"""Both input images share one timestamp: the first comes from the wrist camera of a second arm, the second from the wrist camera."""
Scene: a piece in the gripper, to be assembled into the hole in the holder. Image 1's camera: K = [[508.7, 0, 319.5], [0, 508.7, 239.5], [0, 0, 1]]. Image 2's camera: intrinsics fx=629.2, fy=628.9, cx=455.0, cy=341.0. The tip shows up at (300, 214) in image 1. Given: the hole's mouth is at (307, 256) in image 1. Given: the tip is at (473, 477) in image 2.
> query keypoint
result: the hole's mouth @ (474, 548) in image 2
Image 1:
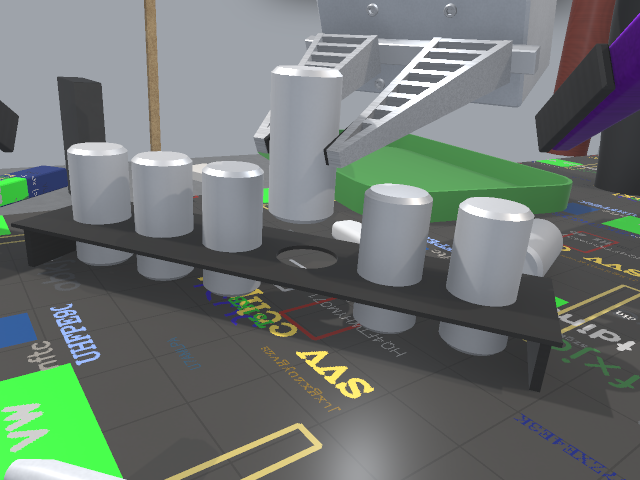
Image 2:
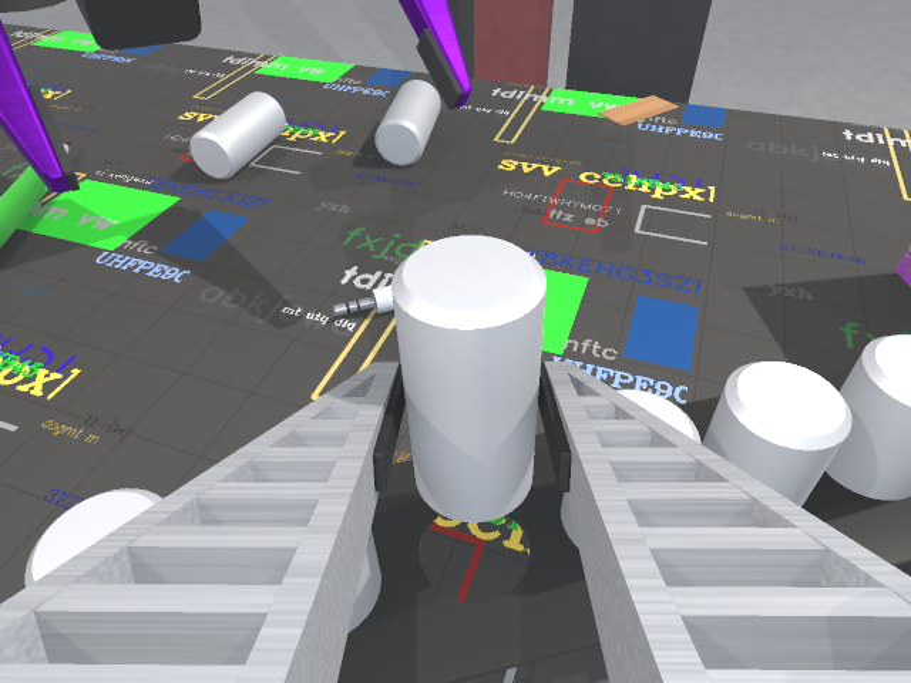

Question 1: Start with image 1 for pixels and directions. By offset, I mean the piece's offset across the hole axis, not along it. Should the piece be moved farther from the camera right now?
Yes
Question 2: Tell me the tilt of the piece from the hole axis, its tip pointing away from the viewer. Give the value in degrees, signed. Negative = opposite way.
2
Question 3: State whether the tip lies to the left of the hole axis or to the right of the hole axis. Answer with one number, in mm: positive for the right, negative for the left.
-3
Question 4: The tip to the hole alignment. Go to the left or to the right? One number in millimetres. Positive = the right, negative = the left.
3
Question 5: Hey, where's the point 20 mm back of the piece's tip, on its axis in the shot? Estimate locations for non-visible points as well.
(303, 157)
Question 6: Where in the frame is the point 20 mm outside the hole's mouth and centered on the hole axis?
(310, 203)
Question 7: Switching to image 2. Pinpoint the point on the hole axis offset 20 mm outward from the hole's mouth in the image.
(474, 493)
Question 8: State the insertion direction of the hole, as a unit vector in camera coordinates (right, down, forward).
[0.02, 0.73, 0.68]
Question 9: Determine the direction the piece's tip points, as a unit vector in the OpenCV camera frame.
[0.04, 0.76, 0.65]
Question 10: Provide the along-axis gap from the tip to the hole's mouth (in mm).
17
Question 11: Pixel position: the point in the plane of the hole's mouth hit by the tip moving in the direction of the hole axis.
(473, 524)
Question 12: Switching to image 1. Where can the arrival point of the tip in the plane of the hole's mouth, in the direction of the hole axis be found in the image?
(298, 260)
